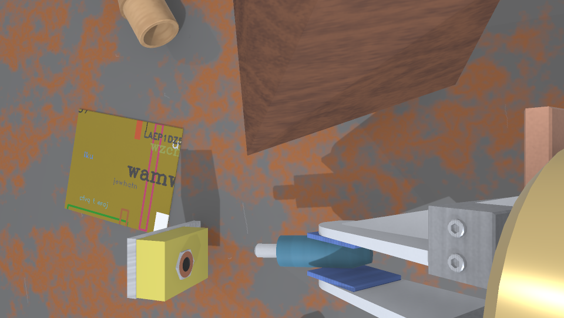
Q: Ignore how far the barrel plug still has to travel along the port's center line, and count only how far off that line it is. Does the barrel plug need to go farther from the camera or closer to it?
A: Closer to the camera, by 4.9 mm.

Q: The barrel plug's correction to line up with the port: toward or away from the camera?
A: Toward

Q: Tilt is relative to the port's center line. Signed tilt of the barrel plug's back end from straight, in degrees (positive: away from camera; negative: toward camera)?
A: -2°

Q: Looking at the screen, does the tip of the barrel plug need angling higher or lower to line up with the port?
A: Higher

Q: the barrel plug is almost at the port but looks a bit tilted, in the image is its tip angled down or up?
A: its tip is angled down.

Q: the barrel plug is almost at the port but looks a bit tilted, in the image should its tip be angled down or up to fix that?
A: its tip should be angled up.

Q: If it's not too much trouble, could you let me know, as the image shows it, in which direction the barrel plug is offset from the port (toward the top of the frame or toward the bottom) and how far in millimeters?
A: Toward the top of the frame, 7.9 mm
